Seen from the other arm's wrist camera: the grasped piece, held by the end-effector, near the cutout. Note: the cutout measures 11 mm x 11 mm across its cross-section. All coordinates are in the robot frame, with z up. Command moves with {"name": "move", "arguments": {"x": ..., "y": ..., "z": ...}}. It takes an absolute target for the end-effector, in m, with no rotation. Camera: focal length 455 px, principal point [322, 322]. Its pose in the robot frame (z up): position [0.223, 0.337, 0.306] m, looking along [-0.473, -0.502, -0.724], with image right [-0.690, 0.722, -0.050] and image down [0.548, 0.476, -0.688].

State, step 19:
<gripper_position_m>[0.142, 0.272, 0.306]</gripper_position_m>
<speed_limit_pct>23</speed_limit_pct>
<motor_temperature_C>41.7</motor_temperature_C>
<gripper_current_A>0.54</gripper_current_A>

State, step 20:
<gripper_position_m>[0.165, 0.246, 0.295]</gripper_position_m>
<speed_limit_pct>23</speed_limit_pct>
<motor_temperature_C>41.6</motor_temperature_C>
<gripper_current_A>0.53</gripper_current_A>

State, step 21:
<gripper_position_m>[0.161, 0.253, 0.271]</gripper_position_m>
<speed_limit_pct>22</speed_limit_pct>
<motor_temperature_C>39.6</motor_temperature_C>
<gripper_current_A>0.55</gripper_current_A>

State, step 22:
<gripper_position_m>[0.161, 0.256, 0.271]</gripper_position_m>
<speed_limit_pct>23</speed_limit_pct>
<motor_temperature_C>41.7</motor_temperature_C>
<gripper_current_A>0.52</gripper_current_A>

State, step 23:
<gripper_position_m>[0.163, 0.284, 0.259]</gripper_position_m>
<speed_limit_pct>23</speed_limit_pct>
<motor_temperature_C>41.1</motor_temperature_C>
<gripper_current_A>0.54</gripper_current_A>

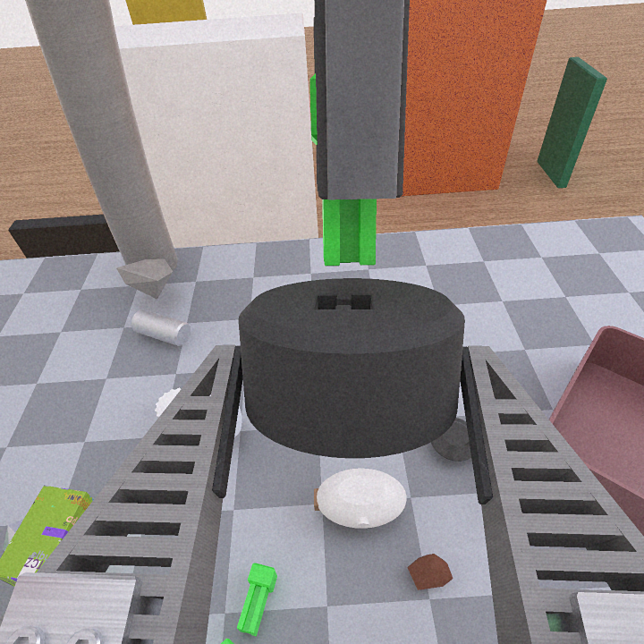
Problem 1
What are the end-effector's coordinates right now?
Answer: [0.163, 0.284, 0.259]
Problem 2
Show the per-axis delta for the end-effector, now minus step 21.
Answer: [0.002, 0.031, -0.012]
